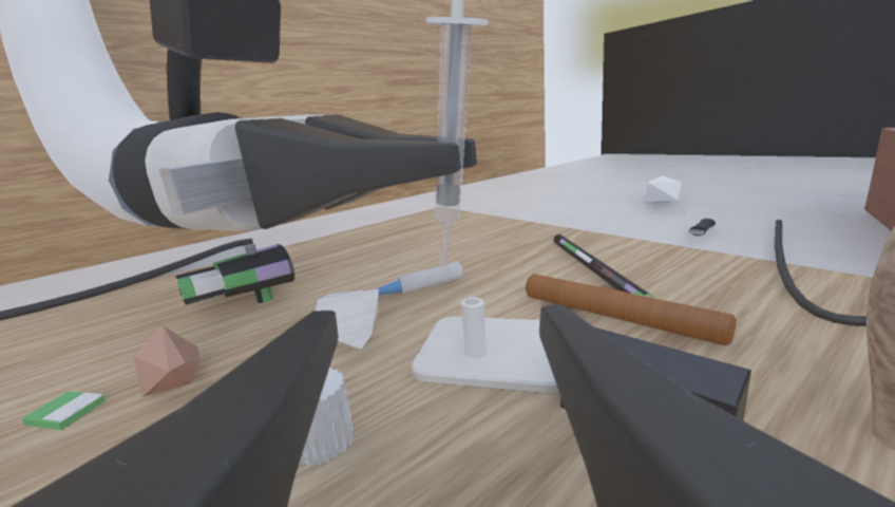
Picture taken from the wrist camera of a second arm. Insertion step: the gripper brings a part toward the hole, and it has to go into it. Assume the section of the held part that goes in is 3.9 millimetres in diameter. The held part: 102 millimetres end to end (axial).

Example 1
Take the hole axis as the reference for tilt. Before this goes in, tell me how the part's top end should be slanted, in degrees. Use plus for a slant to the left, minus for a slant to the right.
+7°

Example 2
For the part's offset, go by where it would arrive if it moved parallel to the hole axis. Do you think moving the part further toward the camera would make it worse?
No

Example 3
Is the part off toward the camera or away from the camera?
away from the camera

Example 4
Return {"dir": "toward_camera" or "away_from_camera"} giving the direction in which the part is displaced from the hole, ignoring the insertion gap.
{"dir": "away_from_camera"}

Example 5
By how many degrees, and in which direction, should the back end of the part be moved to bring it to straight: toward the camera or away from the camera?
8°, away from the camera

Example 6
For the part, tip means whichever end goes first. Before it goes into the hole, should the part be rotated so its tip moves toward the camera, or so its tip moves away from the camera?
It should be rotated so its tip moves toward the camera.

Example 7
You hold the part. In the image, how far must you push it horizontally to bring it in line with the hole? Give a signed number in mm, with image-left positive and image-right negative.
-9.8 mm

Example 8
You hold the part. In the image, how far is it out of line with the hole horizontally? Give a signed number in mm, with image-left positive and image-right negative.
+9.8 mm
